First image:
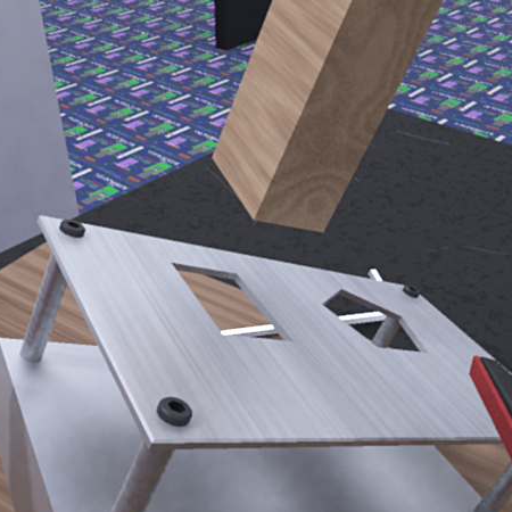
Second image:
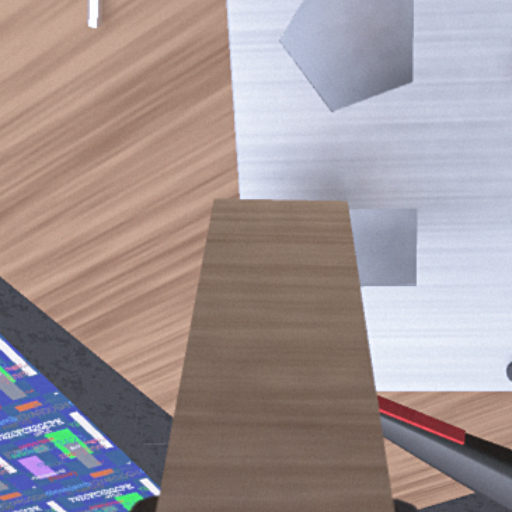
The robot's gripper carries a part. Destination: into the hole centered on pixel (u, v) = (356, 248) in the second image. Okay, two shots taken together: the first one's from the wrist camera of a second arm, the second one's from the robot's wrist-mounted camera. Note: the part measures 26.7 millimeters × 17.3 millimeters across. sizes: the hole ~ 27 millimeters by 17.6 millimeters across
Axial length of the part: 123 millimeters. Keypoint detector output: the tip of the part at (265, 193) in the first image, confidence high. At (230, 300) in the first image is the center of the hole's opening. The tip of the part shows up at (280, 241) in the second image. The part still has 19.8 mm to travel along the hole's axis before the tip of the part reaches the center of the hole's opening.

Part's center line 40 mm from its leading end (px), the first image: (348, 8)
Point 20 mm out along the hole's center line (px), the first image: (269, 216)
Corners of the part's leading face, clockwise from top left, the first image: (212, 157), (276, 171), (323, 232), (253, 220)
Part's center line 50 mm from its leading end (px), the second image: (278, 351)
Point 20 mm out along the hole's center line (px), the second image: (352, 277)
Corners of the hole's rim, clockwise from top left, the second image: (294, 210), (417, 208), (416, 285), (297, 287)
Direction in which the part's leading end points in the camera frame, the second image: [-0.01, -0.54, 0.84]
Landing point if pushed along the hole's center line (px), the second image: (289, 215)
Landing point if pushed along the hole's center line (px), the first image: (230, 270)
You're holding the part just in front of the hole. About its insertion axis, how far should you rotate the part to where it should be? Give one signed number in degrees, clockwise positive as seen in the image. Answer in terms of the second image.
-4°
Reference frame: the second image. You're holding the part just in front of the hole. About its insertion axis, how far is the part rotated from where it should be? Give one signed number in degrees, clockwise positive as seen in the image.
+4°
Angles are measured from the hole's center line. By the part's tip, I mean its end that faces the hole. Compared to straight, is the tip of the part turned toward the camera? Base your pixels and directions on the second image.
Yes
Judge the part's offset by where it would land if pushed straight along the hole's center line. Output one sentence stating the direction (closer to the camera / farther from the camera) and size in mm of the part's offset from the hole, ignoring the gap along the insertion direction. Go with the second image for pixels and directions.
The part is 3.6 mm closer to the camera.
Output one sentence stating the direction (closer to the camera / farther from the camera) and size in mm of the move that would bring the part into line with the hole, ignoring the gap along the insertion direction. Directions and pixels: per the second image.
Move it 3.6 mm farther from the camera.
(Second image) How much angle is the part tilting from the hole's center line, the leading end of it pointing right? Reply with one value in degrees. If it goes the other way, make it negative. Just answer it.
-6
